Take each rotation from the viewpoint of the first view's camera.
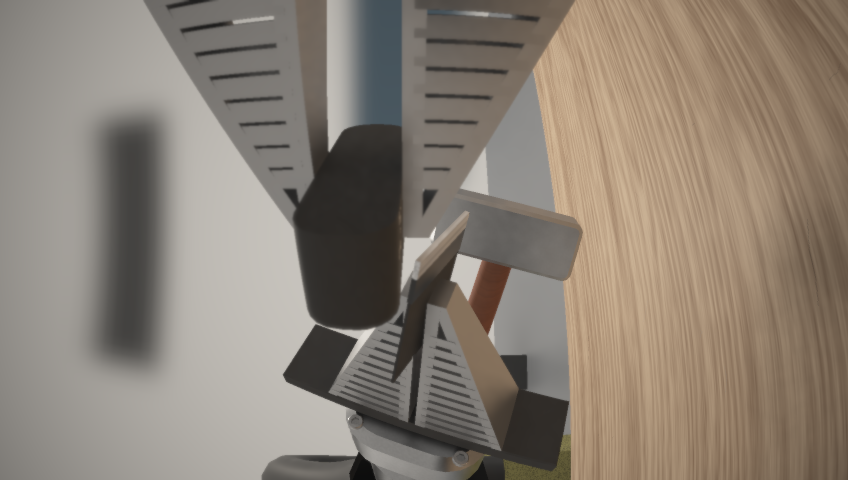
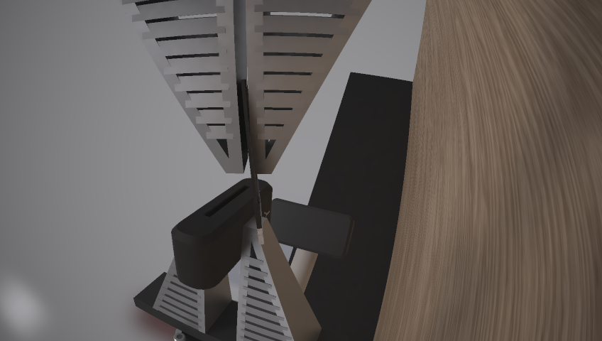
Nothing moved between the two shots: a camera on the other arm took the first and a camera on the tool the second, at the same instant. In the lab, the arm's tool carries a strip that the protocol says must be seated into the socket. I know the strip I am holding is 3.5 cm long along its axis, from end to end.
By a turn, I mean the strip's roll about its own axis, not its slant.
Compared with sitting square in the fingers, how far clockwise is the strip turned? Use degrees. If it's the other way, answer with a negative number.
7
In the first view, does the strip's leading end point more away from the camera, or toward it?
toward
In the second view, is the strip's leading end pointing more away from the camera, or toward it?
away
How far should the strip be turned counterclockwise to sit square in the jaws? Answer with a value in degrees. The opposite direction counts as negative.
7
